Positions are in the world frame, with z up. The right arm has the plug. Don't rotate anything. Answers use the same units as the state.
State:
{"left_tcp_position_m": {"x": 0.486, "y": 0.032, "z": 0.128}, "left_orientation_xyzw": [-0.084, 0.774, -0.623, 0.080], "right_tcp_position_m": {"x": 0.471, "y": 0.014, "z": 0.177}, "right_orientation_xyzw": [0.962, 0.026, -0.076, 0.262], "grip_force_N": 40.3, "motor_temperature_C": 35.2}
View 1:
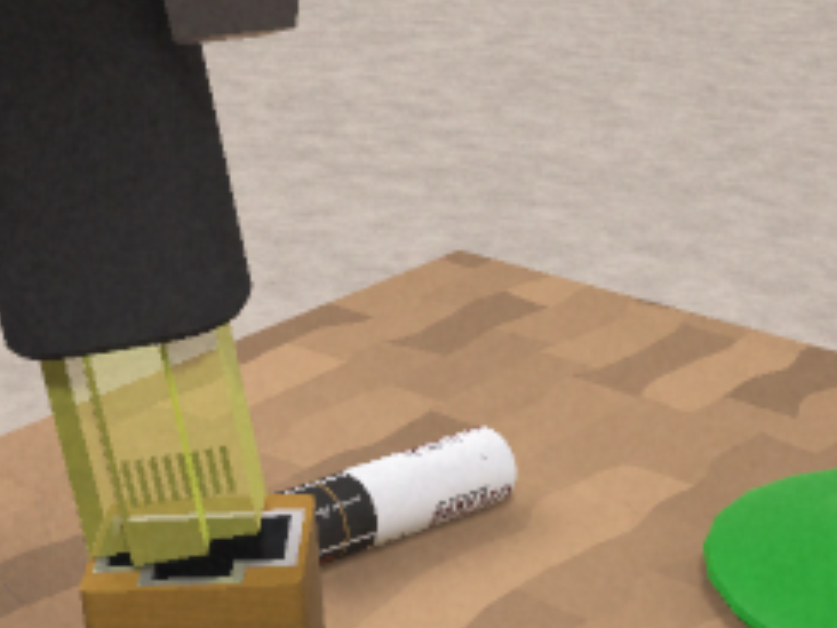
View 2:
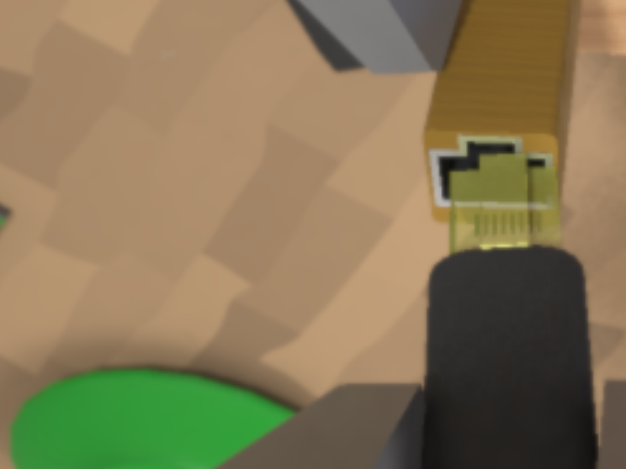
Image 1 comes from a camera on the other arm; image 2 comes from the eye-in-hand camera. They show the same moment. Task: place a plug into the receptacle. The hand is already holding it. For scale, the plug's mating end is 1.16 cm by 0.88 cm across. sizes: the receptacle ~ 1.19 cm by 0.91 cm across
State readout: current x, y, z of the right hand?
{"x": 0.471, "y": 0.014, "z": 0.177}
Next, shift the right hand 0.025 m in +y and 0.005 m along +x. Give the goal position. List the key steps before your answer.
Now at {"x": 0.471, "y": 0.014, "z": 0.177}
Move by {"x": 0.005, "y": 0.025, "z": 0.000}
x: 0.471 + 0.005 = 0.476
y: 0.014 + 0.025 = 0.039
z: 0.177 + 0.000 = 0.177
So: {"x": 0.476, "y": 0.039, "z": 0.177}
